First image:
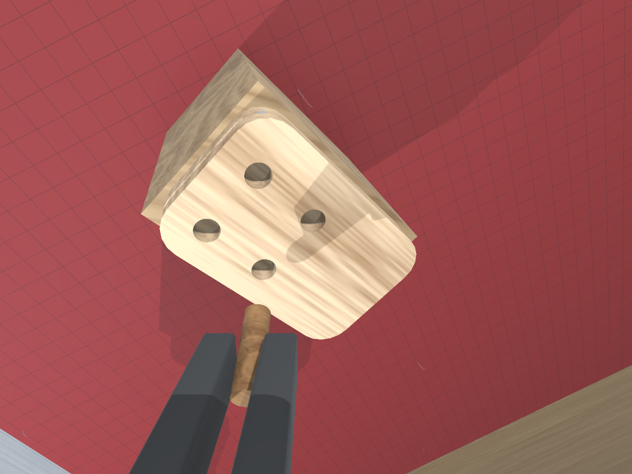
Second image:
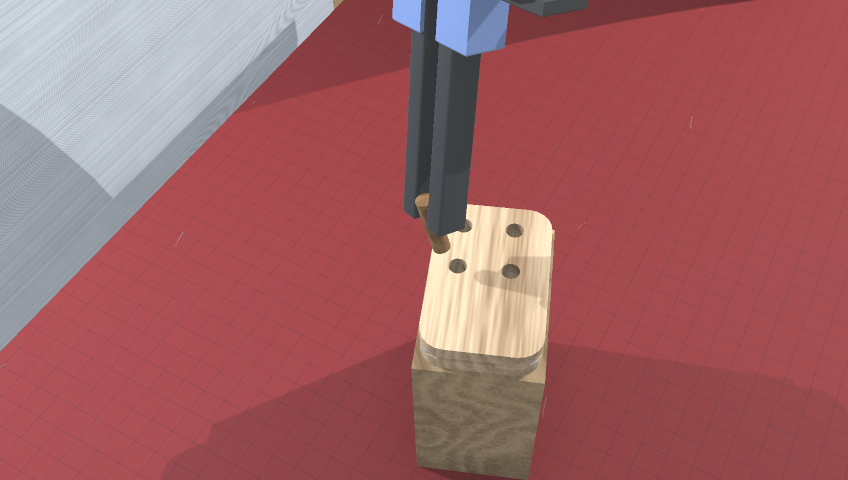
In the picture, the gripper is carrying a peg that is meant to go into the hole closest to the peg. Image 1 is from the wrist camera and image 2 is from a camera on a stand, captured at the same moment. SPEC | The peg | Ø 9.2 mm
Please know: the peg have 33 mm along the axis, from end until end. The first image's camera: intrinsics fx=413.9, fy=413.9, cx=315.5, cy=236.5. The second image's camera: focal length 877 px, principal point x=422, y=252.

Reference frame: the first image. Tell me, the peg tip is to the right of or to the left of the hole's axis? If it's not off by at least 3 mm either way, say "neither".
Left
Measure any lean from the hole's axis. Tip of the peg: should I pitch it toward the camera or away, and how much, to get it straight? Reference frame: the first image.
Away, 7°
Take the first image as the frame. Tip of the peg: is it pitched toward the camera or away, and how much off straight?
Toward, 7°
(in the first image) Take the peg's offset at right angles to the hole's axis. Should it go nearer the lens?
Yes
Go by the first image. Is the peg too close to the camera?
No.
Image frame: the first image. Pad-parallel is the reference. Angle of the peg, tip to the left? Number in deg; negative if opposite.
0
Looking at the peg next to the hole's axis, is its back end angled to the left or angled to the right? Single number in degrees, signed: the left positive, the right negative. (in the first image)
13
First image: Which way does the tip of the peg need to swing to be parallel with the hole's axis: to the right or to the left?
Left
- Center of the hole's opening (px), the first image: x=263, y=269
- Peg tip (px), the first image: x=258, y=312
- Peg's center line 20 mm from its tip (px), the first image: x=251, y=360
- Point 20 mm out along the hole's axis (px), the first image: x=270, y=301
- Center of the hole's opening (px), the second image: x=457, y=265
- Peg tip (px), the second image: x=441, y=247
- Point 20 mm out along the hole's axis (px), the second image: x=458, y=241
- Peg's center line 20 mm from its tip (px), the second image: x=431, y=219
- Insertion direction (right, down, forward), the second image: [0.02, 0.62, 0.79]
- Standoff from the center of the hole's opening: 17 mm
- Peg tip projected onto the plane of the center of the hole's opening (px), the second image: x=441, y=267
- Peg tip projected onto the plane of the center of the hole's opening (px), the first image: x=253, y=285
